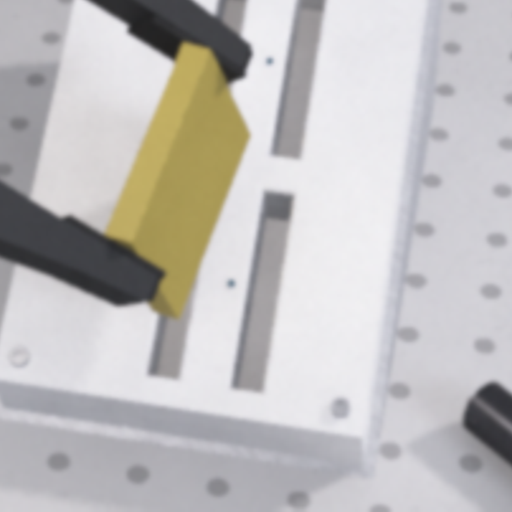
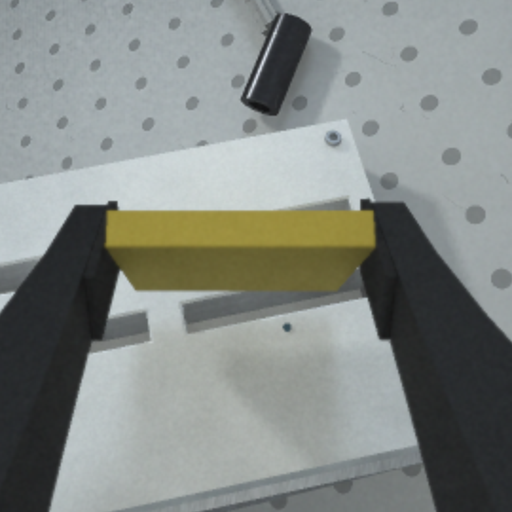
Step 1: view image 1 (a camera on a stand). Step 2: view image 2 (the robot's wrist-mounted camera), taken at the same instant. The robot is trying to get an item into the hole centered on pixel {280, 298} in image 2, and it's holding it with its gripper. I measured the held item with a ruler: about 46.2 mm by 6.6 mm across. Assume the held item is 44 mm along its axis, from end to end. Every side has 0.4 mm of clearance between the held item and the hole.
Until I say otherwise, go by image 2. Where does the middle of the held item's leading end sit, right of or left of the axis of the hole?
Left
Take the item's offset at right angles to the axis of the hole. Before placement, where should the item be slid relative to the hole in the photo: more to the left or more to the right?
It should be slid more to the right.
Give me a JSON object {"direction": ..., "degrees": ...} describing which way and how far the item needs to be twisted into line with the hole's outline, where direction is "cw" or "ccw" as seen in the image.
{"direction": "ccw", "degrees": 11.4}
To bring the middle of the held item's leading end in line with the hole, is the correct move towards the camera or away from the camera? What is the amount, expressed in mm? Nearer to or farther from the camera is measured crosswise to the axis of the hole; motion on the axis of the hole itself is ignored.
Towards, 2 mm
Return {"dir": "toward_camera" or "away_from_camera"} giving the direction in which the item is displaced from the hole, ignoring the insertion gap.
{"dir": "away_from_camera"}
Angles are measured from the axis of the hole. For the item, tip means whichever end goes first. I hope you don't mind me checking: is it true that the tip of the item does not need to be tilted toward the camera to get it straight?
No
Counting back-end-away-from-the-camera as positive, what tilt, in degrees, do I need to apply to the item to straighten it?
8.9 degrees
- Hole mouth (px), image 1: (180, 276)
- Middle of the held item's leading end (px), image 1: (203, 222)
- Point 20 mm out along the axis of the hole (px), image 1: (173, 243)
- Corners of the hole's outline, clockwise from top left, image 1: (182, 177), (213, 182), (178, 379), (145, 374)
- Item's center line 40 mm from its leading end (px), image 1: (161, 147)
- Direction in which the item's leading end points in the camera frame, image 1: [0.24, 0.59, 0.77]
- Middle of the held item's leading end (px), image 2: (235, 276)
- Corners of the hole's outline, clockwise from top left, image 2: (181, 303), (370, 265), (379, 294), (186, 333)
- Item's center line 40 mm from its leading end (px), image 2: (239, 233)
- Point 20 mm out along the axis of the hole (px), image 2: (283, 269)
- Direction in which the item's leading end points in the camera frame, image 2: [0.00, 0.33, 0.94]
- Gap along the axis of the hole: 10 mm
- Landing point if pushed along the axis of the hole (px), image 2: (236, 290)
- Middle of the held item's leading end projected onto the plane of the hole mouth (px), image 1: (206, 238)
